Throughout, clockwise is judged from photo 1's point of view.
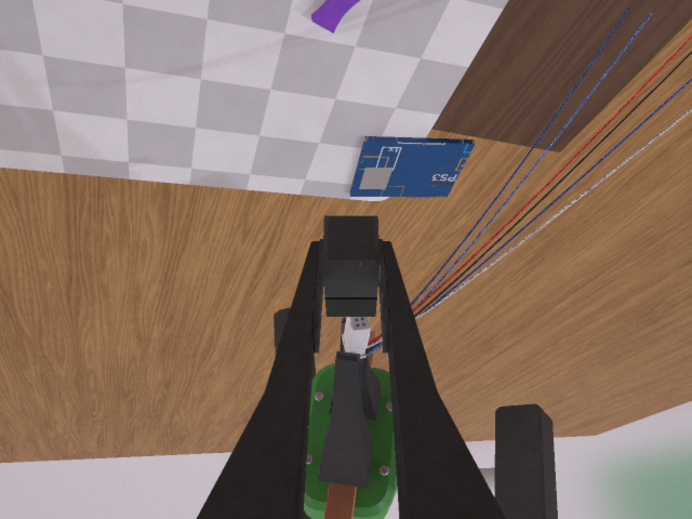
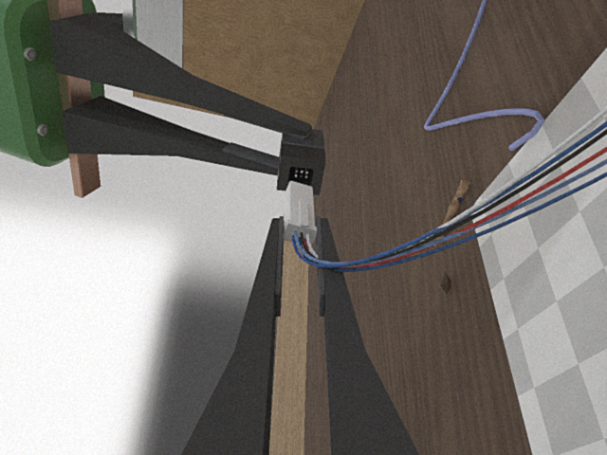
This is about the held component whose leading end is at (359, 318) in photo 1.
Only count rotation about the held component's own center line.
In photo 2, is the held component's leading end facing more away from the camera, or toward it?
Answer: Away
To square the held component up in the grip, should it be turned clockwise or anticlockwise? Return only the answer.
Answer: Clockwise
